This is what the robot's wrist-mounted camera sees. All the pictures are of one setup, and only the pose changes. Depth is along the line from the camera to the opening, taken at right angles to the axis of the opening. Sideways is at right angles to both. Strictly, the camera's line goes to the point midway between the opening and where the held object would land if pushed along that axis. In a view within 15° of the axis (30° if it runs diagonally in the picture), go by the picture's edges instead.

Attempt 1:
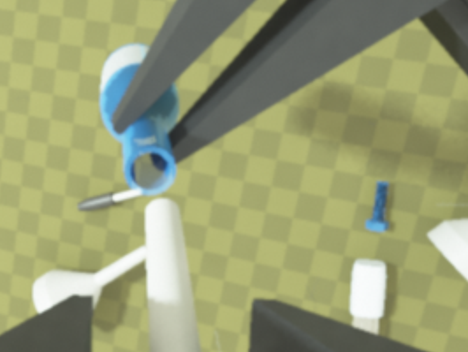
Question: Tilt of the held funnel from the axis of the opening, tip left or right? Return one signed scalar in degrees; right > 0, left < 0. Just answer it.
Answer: 2.9
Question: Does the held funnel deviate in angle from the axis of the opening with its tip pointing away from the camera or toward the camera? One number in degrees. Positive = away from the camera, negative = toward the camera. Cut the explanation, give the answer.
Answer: -14.8
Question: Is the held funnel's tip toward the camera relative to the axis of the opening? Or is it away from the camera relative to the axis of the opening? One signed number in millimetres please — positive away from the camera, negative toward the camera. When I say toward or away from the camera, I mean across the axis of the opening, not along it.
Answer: -4
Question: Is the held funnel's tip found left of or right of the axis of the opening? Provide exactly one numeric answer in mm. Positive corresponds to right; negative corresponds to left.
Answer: 1
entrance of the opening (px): [150, 171]
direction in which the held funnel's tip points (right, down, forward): [0.02, -0.64, 0.77]

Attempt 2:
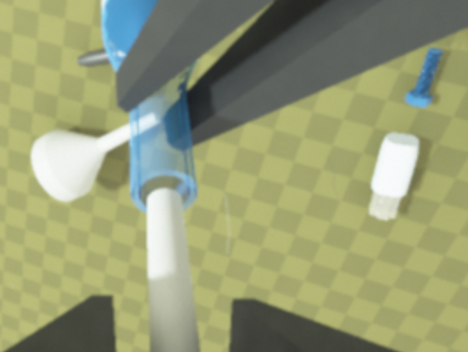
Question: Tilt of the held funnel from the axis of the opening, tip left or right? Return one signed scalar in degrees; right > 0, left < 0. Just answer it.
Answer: 0.0
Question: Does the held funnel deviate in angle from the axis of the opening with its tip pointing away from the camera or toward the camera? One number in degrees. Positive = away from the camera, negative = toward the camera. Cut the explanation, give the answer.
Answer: 0.0
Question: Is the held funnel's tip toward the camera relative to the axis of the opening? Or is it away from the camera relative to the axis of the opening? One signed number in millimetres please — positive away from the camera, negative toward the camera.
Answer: 0
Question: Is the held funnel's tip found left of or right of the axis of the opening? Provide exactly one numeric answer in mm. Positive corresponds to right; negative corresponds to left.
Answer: 0
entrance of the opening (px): [164, 193]
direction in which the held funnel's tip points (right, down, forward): [0.02, -0.73, 0.68]

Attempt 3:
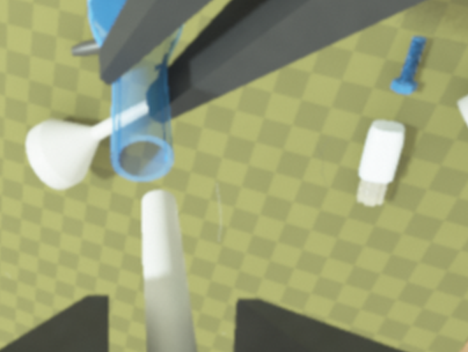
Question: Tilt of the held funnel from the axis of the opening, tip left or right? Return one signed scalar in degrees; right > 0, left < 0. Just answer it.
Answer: -1.1
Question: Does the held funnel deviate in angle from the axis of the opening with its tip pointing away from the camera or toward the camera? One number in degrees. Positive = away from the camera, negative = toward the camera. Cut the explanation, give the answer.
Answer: 1.2
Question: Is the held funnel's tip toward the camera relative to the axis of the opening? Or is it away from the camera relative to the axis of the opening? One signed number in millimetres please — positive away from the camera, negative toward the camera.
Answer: 1
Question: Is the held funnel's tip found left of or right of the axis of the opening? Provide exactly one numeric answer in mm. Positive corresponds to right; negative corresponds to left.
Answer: 3
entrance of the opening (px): [142, 159]
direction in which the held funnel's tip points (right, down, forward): [0.01, -0.72, 0.70]

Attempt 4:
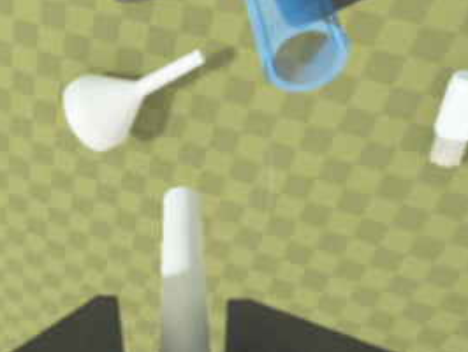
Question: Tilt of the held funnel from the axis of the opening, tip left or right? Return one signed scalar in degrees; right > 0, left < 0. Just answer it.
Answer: 2.9
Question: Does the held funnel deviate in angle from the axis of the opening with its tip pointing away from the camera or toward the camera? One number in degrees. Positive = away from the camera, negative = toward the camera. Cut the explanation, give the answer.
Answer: 1.0
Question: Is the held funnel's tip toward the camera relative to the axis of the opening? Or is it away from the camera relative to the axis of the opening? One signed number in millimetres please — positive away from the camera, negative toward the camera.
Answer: 23
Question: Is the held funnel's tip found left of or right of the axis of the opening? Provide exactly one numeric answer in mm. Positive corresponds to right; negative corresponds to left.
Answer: -24
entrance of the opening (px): [305, 58]
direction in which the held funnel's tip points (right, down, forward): [0.08, -0.75, 0.66]

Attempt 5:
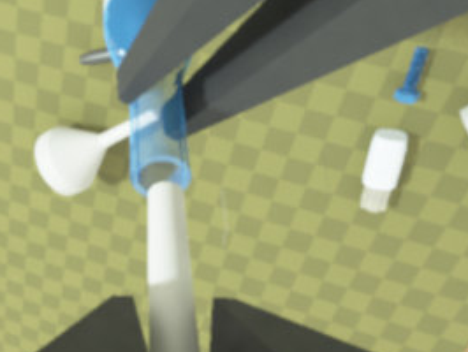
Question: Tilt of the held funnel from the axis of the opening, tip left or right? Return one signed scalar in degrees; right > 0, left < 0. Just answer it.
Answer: 0.7
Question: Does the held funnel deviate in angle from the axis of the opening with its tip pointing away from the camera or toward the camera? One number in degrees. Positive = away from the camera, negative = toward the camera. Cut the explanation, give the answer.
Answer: -5.2
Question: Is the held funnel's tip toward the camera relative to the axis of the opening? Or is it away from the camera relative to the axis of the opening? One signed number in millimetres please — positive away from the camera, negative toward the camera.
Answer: -8
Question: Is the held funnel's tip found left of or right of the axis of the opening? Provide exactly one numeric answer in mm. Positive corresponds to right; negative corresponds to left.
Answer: 1
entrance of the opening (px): [160, 177]
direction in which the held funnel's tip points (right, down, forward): [0.02, -0.79, 0.61]

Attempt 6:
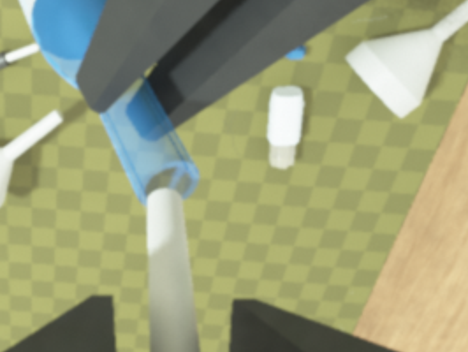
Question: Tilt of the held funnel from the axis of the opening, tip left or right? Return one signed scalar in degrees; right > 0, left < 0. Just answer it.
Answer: 16.1
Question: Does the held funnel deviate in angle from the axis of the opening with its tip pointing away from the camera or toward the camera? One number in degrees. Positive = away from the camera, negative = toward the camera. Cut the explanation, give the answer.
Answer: 7.4
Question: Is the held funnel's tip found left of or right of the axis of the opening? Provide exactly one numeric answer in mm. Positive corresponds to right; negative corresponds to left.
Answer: -2
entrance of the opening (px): [168, 185]
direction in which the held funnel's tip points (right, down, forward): [0.02, -0.73, 0.68]

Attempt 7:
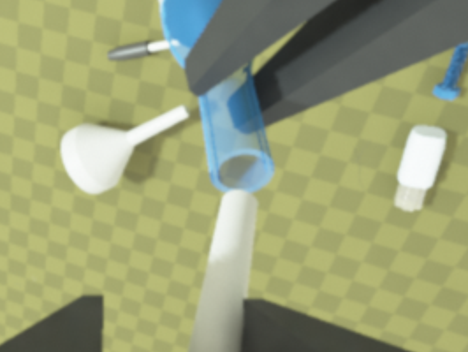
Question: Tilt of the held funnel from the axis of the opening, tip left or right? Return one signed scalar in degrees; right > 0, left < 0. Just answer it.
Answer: 14.3
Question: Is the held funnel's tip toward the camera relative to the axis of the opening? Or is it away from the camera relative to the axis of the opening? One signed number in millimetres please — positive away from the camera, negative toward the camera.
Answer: -3
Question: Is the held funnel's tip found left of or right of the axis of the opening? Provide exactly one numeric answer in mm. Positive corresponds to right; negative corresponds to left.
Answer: -1
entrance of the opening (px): [242, 172]
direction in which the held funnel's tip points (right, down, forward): [0.27, -0.73, 0.63]

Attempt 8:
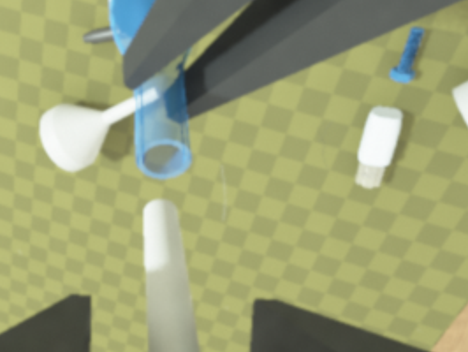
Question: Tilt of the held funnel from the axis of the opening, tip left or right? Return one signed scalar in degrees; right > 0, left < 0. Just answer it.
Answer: -1.6
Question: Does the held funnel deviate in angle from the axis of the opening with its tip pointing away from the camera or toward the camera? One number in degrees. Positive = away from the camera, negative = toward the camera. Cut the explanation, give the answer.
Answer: 9.9
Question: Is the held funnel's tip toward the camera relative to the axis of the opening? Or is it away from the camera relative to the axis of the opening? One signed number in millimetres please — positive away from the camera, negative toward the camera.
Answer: -8
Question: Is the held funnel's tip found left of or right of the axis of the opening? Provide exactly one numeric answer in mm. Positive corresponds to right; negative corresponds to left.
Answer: -1
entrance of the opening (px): [163, 159]
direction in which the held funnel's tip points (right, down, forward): [0.01, -0.64, 0.77]
